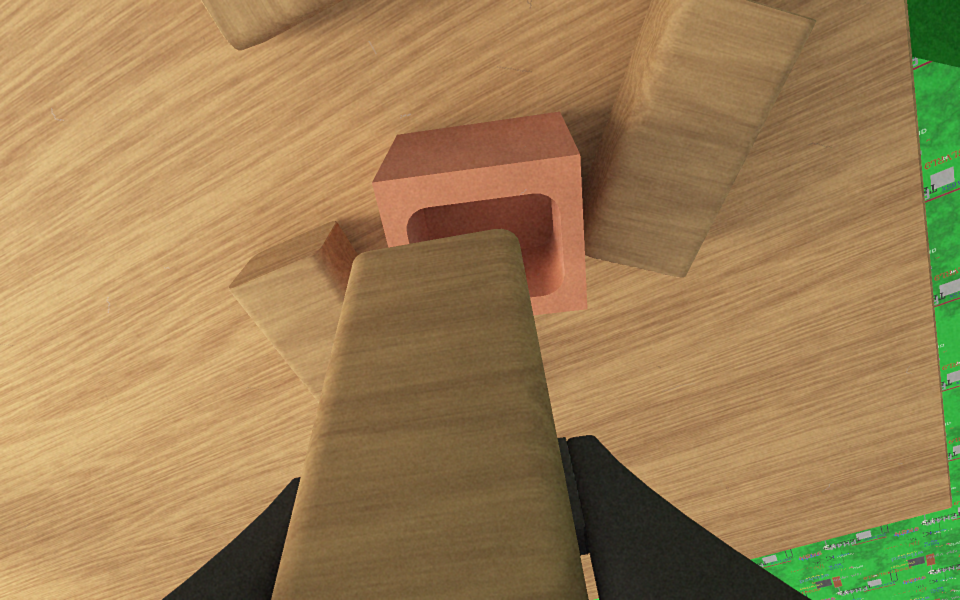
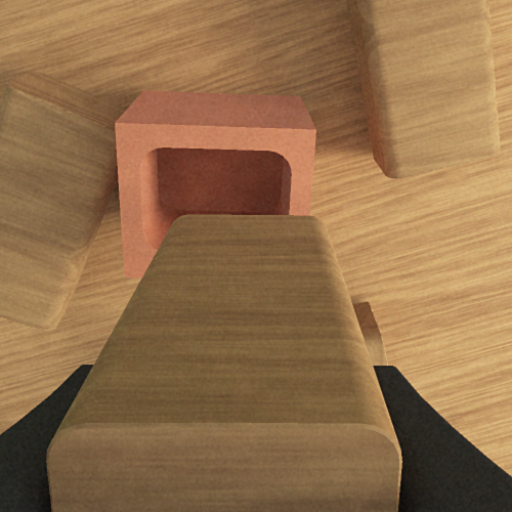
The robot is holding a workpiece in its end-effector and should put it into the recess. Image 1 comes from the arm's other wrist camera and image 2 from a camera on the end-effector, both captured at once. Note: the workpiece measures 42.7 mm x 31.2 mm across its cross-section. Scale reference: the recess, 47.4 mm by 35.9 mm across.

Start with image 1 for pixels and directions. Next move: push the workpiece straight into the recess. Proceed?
No. Tilt the workpiece's back end 4° to the left and 6° toward the viewer, pivoting on its tip. Shift the workpiece 12 mm to the right and 4 mm away from the viewer. Then slide it straight in.

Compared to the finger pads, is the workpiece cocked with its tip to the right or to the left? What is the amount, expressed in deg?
0°
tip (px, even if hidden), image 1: (444, 289)
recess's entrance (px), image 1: (487, 253)
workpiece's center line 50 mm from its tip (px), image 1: (442, 446)
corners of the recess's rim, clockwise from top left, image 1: (401, 210), (558, 190), (566, 293), (424, 309)
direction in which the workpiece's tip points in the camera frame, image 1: [-0.05, -0.62, 0.79]
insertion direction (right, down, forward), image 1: [0.01, -0.53, 0.85]
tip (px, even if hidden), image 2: (248, 268)
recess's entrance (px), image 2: (216, 203)
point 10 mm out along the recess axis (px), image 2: (214, 215)
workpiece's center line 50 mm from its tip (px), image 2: (240, 367)
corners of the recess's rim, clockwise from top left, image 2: (138, 146), (293, 151), (286, 254), (143, 251)
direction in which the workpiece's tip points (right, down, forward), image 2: [-0.01, -0.26, 0.96]
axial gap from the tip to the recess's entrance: 31 mm
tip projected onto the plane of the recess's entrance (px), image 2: (248, 223)
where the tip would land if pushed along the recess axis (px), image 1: (450, 238)
